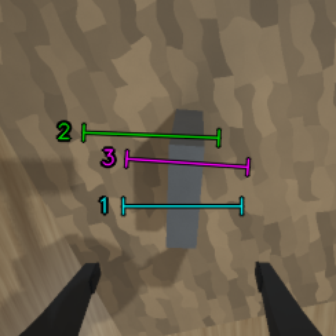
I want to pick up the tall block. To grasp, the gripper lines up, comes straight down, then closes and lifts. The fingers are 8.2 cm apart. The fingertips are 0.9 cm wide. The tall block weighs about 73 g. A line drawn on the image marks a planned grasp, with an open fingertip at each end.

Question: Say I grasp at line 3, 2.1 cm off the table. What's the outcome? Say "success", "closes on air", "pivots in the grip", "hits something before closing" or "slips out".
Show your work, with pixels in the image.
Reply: Open fingertips: (126, 158) and (247, 167)
Way in: clear.
The fingers overlap it by 4.5 cm from their tips.
Width at the pads: 1.7 cm
Once gripped, the pads press on it head-on.
Weight: about 73 g
Center of mass: (185, 174), 0.3 cm horizontally from the middle of where it's gripped
The pads can hold that.
Answer: success
